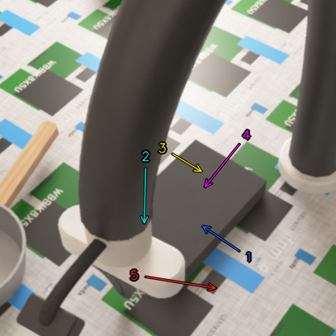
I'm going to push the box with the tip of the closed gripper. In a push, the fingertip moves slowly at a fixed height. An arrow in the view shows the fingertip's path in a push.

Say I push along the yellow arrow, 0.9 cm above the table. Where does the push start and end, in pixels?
From (172, 153) to (201, 171)

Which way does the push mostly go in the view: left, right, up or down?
right

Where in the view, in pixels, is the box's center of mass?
(186, 210)

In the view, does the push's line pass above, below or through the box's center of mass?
Above it

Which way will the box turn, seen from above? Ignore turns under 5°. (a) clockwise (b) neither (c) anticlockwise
a
